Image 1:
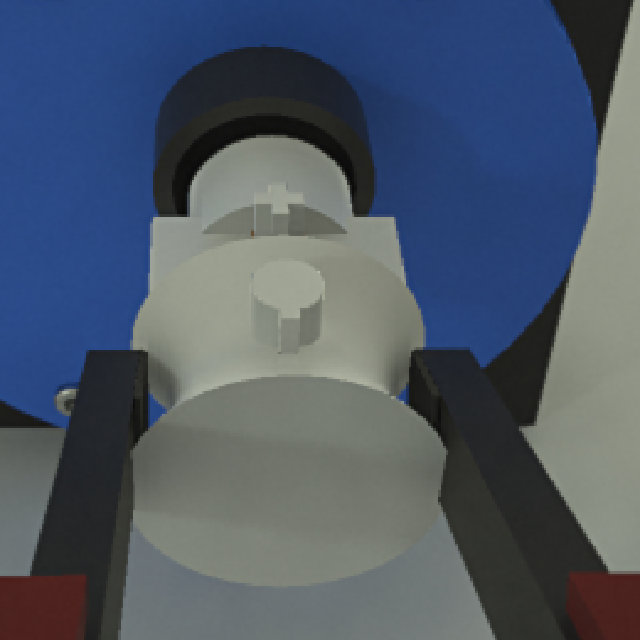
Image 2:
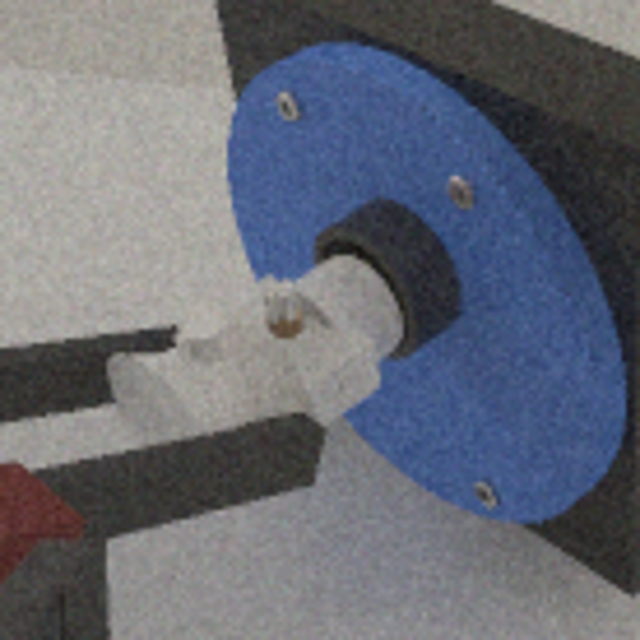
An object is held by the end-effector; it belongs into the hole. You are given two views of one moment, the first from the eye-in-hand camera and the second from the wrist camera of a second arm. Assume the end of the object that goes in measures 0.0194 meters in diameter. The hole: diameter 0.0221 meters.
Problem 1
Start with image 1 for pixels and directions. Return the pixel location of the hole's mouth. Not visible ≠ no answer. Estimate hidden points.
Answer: (264, 189)
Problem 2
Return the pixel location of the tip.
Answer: (268, 197)
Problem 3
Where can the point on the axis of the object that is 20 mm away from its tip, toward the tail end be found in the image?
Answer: (275, 313)
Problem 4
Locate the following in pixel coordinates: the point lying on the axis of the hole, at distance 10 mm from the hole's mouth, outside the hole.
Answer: (267, 244)
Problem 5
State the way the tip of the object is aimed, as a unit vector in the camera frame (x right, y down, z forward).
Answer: [-0.01, -0.61, 0.79]
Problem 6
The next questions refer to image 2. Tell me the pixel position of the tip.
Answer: (366, 301)
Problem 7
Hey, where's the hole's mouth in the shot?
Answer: (364, 294)
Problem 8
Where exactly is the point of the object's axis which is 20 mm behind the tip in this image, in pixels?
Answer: (279, 360)
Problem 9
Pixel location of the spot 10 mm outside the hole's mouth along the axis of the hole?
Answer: (321, 323)
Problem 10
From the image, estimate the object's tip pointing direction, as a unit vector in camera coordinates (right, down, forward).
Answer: [0.70, -0.51, 0.51]
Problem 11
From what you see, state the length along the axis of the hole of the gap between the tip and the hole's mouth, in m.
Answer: 0.0002
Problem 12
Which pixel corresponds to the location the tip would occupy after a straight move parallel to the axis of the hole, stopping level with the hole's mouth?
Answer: (367, 301)
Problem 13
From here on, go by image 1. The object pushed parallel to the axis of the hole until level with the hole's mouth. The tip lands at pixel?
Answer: (268, 196)
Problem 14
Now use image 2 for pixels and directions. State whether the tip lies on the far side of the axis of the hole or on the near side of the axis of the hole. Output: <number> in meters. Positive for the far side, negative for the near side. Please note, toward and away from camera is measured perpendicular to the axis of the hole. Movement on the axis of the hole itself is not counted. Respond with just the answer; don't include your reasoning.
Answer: +0.0004
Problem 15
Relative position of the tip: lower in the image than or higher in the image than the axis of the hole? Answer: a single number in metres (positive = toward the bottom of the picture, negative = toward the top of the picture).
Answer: +0.0012
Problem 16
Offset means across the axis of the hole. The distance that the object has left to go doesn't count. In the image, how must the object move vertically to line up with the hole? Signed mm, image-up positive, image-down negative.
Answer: +1.2 mm
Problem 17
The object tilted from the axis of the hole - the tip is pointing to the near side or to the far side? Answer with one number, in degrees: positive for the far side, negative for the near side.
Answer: 0
